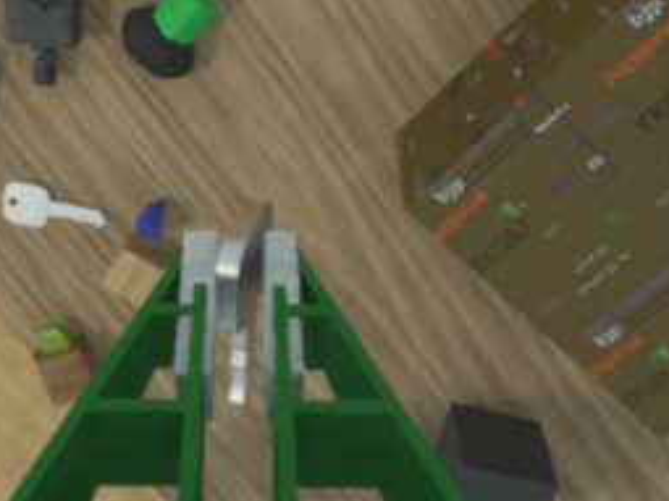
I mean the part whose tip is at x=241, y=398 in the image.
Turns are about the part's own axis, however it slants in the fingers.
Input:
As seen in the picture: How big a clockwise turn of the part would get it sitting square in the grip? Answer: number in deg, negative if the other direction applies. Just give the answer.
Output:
-19
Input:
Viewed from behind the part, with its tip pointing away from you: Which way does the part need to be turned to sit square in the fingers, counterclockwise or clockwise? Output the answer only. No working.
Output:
counterclockwise
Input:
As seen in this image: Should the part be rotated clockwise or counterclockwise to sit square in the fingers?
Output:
counterclockwise
